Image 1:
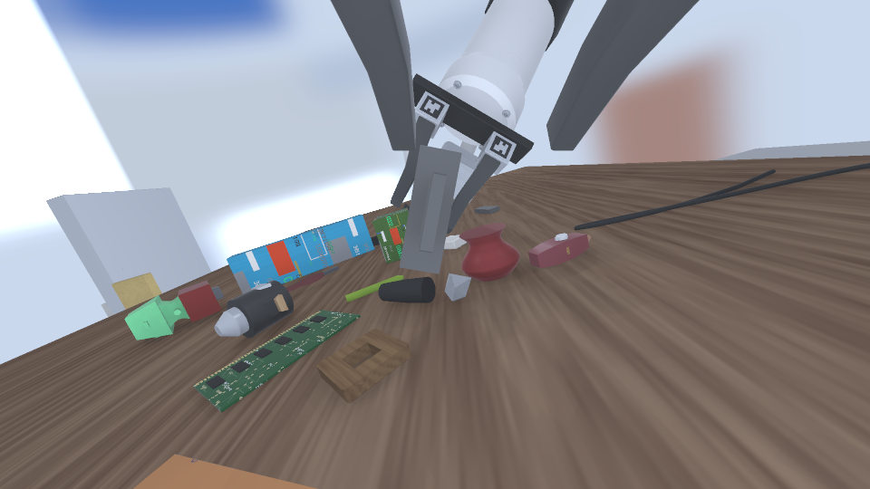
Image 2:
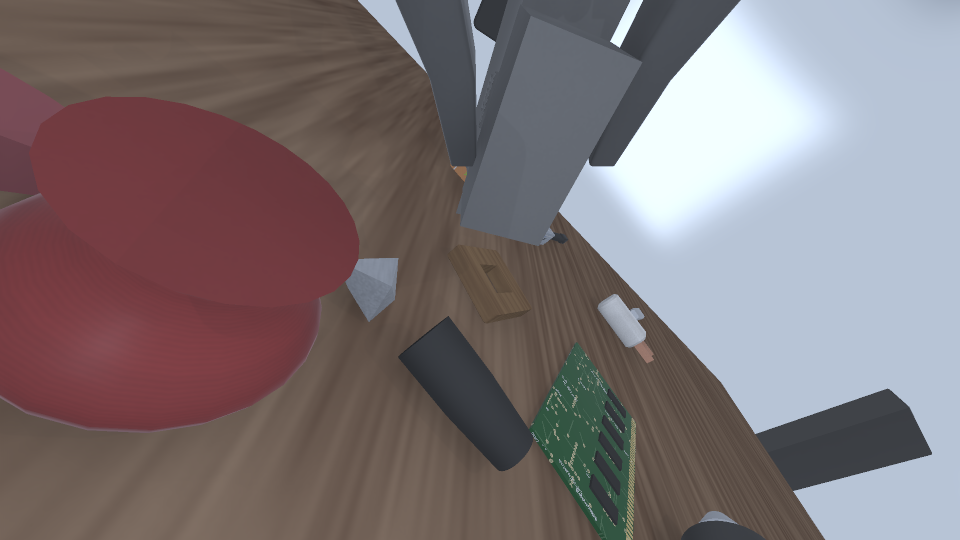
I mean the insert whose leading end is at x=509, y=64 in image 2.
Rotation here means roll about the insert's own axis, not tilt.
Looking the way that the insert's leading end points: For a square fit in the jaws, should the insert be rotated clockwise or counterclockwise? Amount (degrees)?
17.8° counterclockwise

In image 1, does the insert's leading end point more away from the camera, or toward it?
Toward
